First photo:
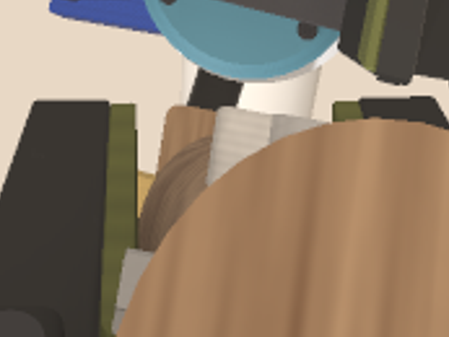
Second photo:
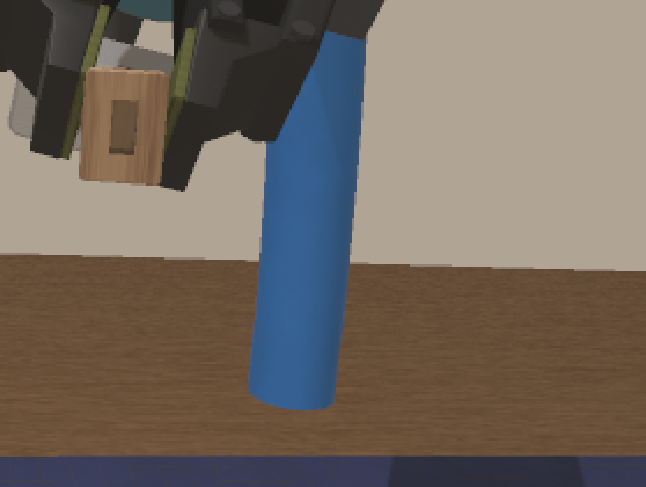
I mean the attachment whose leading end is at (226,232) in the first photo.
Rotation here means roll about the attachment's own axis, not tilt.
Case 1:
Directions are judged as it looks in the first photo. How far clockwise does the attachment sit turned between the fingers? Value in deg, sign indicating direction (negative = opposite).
11.0
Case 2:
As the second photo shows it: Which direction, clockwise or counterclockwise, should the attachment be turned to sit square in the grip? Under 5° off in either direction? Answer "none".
clockwise
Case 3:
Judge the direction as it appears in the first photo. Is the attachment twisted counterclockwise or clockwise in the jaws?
clockwise
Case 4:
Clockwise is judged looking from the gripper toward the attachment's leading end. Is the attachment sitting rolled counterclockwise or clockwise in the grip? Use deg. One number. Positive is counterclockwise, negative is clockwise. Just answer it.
-11.0
